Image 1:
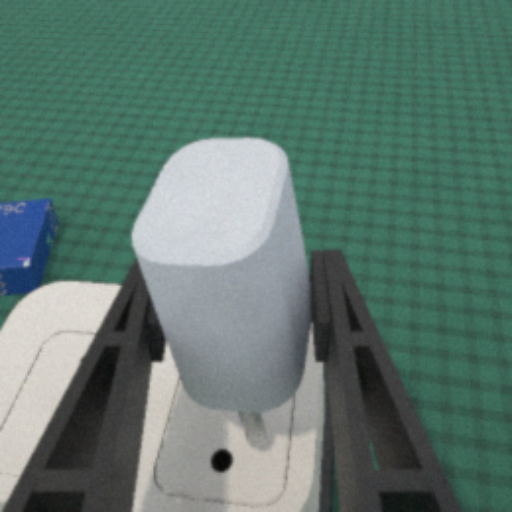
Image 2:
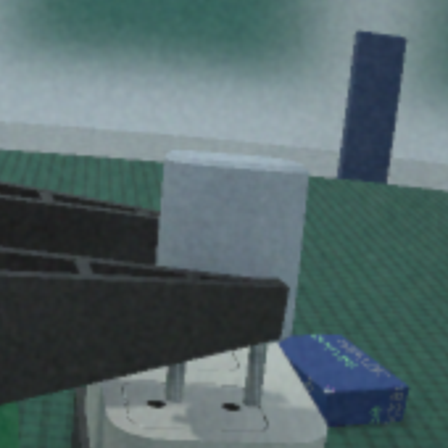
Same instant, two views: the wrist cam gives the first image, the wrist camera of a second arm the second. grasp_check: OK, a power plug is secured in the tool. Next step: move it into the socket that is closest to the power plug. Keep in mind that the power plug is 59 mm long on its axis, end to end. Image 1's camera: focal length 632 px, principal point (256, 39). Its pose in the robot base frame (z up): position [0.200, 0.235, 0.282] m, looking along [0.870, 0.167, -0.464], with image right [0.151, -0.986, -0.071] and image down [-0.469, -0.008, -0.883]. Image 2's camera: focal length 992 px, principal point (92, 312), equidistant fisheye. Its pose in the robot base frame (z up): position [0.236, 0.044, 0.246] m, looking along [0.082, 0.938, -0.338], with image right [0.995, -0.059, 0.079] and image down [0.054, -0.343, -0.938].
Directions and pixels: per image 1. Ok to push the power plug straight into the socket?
No. Tilt the power plug's top 6° to the right, pivoting on its leading end. Turn it 3° anticlockwise, as seen from its top. Move the power plug 8 mm to the left. Then push it straight in.
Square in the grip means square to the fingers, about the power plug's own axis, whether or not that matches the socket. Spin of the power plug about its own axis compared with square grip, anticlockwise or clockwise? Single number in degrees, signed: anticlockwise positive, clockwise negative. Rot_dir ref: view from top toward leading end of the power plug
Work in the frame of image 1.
-12
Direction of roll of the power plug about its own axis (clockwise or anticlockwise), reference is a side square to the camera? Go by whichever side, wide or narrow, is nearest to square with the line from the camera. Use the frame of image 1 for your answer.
Clockwise
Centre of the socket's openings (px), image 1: (230, 415)
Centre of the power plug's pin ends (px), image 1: (265, 394)
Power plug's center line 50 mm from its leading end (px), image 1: (221, 225)
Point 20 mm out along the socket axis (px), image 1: (221, 356)
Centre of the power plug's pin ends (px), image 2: (212, 403)
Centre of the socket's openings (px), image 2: (194, 405)
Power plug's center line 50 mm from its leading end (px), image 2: (233, 195)
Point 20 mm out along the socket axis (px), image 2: (203, 330)
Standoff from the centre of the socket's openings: 5 mm
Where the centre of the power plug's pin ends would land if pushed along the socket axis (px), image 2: (210, 420)
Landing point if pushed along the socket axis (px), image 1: (267, 407)
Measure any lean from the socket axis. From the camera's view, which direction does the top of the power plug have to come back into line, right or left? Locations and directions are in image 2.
Right
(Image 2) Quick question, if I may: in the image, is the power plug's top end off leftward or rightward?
It is off 2° leftward.
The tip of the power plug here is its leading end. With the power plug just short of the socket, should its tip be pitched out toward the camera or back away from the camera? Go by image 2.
Back away from the camera
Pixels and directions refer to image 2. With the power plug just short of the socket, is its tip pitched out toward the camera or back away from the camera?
Out toward the camera
